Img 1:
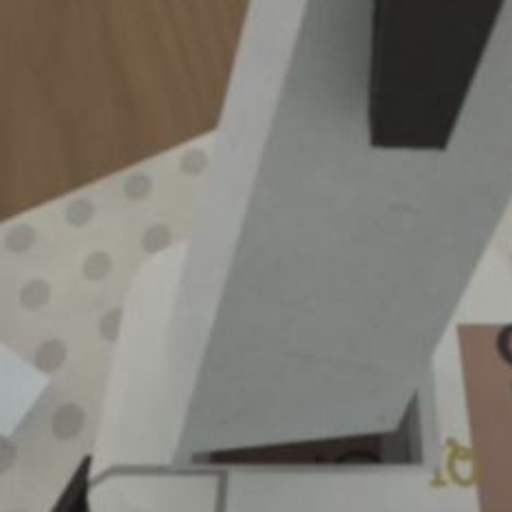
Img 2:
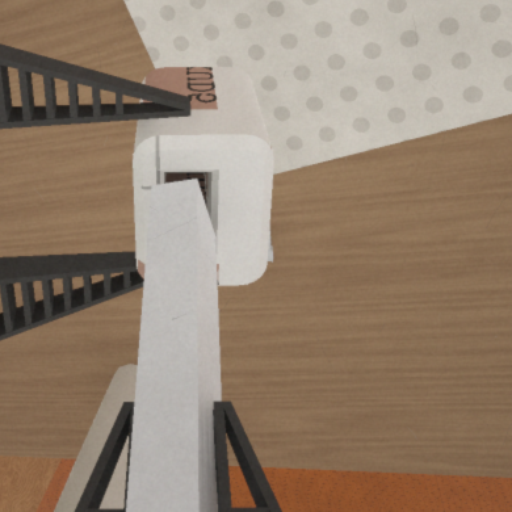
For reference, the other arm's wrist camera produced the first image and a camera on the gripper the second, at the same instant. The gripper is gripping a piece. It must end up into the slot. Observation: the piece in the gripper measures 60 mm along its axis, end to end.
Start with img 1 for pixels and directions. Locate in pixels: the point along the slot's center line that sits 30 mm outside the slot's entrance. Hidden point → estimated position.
(304, 169)
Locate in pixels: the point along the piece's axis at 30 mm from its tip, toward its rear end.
(359, 167)
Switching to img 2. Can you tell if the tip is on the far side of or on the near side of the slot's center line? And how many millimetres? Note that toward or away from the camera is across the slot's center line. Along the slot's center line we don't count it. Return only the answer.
Near side, 2.7 mm
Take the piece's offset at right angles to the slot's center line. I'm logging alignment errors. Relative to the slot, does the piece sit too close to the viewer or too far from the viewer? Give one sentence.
It sits too close to the viewer.
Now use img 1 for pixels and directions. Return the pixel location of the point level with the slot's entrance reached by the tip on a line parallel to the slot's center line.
(278, 404)
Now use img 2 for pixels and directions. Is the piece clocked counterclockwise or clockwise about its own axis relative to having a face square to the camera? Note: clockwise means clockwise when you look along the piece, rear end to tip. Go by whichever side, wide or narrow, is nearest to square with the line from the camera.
Counterclockwise
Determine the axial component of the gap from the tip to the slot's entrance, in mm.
2.8 mm
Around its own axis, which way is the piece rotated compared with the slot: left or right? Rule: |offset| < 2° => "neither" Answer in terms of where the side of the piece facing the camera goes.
Left
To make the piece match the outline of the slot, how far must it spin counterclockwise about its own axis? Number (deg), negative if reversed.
-13
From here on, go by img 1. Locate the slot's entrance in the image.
(308, 396)
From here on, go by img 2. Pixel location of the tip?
(184, 211)
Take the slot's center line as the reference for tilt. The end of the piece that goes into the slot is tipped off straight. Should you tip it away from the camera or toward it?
away
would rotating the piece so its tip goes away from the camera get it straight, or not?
yes
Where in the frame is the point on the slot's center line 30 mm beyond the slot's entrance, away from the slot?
(191, 313)
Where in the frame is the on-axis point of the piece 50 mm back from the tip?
(180, 462)
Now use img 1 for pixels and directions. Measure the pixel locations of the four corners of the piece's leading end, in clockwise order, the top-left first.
(163, 342), (366, 327), (394, 431), (174, 455)
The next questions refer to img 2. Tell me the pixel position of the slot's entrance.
(187, 213)
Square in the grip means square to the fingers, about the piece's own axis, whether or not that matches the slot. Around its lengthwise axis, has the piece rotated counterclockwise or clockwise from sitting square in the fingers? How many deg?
Counterclockwise, 14°
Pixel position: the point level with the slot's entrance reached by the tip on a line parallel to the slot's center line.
(184, 204)
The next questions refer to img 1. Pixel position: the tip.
(278, 386)
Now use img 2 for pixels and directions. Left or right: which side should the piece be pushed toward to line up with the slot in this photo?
right
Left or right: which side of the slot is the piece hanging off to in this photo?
left
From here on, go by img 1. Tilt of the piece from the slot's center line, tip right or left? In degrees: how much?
Left, 13°
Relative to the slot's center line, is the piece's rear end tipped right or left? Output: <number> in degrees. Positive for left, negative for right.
-13
